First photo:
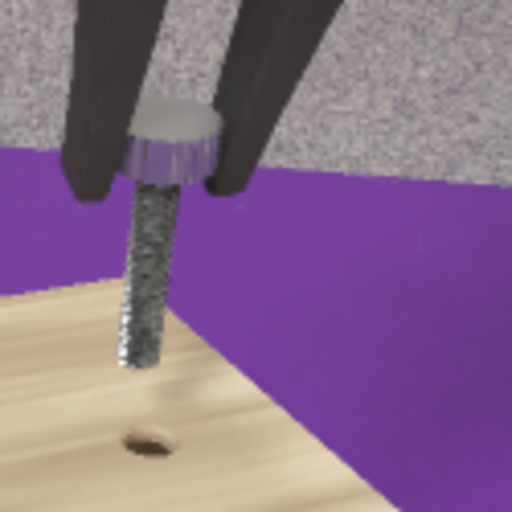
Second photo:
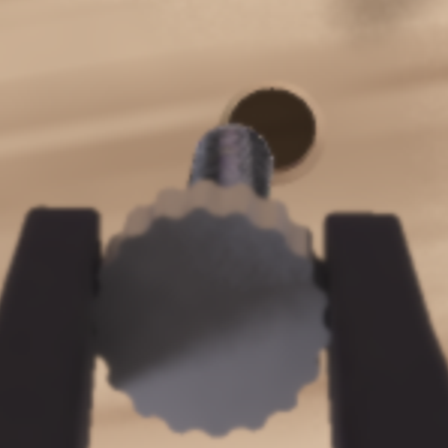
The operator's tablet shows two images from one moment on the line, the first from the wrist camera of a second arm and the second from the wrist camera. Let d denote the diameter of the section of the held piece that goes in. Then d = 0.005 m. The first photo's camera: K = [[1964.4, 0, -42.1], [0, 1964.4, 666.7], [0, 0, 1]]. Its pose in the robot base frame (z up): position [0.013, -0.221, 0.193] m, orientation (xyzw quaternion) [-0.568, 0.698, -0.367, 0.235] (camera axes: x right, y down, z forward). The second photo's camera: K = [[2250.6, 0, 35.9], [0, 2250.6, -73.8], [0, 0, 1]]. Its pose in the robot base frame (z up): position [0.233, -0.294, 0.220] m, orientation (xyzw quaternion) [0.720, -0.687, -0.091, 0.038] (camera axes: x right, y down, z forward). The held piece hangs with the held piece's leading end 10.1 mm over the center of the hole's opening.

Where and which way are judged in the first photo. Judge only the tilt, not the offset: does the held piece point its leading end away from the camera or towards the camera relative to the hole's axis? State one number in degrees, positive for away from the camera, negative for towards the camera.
1
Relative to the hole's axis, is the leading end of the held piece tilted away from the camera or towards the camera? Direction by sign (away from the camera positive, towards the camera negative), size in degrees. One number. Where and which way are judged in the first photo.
1
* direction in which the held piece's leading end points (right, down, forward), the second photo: [0.13, -0.18, 0.98]
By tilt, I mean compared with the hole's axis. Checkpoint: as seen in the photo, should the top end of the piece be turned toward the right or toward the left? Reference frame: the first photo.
right
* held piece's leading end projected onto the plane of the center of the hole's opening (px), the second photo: [232, 118]
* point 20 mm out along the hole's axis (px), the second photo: [280, 227]
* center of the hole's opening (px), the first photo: [149, 440]
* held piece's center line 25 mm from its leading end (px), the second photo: [212, 299]
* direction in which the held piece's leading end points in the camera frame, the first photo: [-0.04, 0.77, 0.63]
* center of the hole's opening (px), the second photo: [272, 133]
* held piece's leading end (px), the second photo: [233, 161]
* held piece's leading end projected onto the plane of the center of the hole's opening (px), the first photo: [124, 437]
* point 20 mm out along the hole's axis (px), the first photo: [176, 283]
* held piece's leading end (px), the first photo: [137, 360]
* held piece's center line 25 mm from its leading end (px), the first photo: [161, 150]
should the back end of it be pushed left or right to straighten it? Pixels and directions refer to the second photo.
right
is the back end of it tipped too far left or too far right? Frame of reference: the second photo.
left
